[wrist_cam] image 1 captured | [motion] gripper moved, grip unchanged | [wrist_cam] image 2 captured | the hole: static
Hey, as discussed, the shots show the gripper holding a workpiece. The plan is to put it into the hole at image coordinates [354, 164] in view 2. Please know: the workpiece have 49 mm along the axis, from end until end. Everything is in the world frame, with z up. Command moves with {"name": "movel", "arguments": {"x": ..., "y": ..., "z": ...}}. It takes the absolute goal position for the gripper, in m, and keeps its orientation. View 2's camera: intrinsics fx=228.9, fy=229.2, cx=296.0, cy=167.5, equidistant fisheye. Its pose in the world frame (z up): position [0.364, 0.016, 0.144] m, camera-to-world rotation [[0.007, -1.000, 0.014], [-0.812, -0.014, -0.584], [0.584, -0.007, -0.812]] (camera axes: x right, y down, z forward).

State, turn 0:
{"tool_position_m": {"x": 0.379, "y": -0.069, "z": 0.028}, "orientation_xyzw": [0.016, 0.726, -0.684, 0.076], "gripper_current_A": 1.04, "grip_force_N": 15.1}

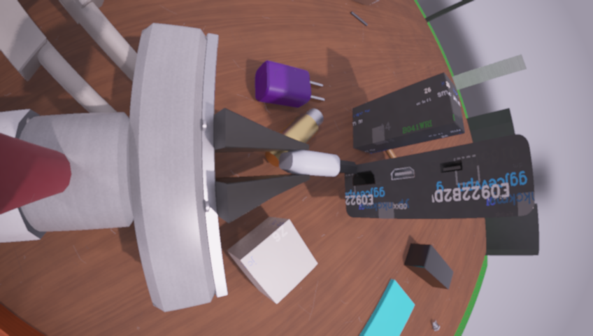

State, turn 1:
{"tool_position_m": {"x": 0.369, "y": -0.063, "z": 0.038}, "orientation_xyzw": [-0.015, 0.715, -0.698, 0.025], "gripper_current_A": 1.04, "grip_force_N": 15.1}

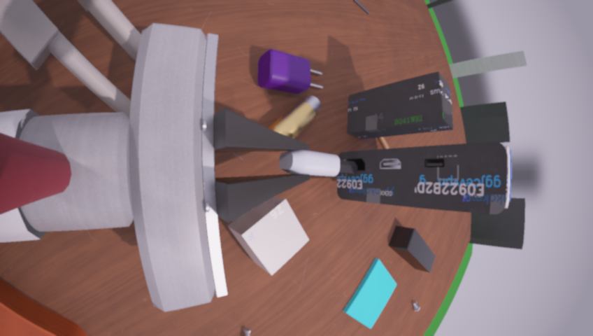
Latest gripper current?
1.04 A
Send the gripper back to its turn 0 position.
{"name": "movel", "arguments": {"x": 0.379, "y": -0.069, "z": 0.028}}
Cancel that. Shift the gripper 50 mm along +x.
{"name": "movel", "arguments": {"x": 0.419, "y": -0.063, "z": 0.038}}
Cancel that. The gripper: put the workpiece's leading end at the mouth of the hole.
{"name": "movel", "arguments": {"x": 0.371, "y": -0.071, "z": 0.037}}
